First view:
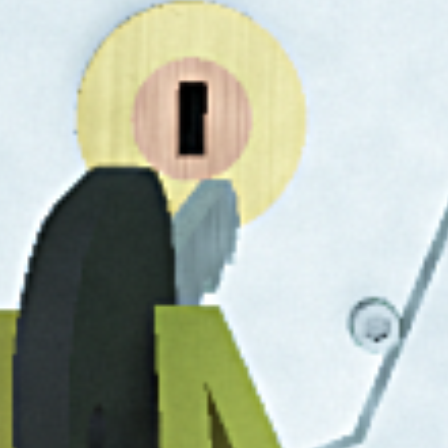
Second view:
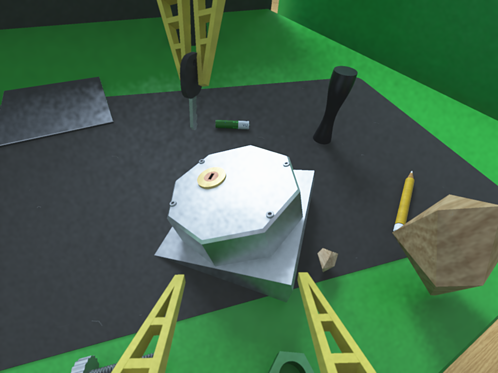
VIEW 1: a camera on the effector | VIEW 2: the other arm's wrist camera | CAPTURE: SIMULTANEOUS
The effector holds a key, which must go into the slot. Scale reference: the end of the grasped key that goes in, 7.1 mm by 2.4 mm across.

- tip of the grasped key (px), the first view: (225, 211)
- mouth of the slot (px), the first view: (191, 119)
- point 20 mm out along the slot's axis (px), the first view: (205, 141)
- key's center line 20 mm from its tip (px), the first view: (167, 294)
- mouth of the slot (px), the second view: (211, 176)
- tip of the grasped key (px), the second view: (194, 129)
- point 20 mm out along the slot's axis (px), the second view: (203, 157)
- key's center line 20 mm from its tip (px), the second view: (193, 102)
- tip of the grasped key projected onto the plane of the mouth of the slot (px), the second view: (212, 174)
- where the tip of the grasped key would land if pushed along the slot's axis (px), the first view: (190, 147)
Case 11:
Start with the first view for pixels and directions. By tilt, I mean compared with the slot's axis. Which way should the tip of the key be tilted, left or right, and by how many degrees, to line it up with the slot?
Left, 17 degrees
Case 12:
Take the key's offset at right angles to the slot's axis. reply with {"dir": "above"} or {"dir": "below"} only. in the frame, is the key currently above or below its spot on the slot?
{"dir": "below"}
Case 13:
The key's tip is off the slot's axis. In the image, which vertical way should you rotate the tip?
Down
